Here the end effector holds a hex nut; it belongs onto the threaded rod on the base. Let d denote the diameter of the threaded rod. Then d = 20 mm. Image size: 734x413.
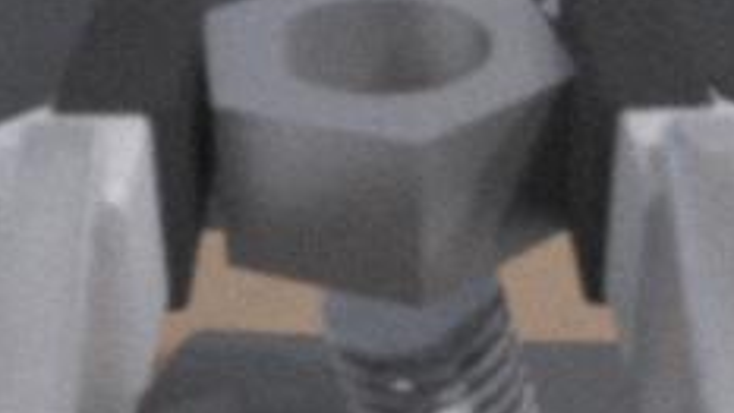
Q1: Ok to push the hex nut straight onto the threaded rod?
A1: No. Tilt the hex nut's tail end 13.9° left, pivoting on its lower end. Move the hex nut 0.6 mm left and 1.5 mm to the far side. Then slide it straight on.
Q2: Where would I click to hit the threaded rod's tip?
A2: [406, 289]
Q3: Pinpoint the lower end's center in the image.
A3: [384, 198]
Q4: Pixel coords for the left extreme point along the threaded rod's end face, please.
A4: [323, 315]
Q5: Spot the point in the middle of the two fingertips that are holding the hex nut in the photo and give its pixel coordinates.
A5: [383, 70]
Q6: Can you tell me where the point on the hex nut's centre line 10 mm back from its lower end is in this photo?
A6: [382, 109]
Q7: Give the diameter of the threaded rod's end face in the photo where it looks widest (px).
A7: 175 px
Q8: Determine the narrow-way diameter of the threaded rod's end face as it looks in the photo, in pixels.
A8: 102 px
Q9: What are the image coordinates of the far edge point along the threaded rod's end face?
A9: [391, 242]
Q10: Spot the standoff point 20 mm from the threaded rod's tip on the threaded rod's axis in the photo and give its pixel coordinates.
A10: [355, 128]
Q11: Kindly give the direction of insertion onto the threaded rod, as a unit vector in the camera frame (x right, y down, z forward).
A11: [0.23, 0.90, 0.37]
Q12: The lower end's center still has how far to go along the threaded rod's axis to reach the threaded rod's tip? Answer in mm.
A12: 12.4 mm
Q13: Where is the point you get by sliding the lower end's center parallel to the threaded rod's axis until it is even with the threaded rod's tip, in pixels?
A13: [415, 295]
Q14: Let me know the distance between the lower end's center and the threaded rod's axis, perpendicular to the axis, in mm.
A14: 1.6 mm
